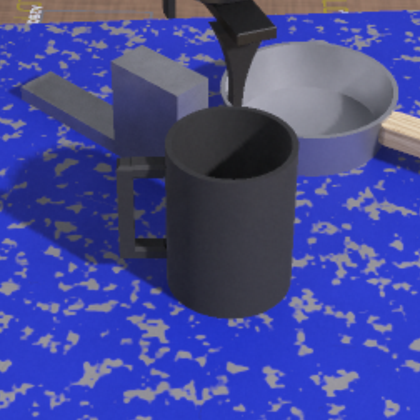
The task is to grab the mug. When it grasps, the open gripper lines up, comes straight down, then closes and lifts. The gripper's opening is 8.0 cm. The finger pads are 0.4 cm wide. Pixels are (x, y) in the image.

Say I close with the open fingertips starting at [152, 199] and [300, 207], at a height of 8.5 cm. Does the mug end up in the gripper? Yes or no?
No
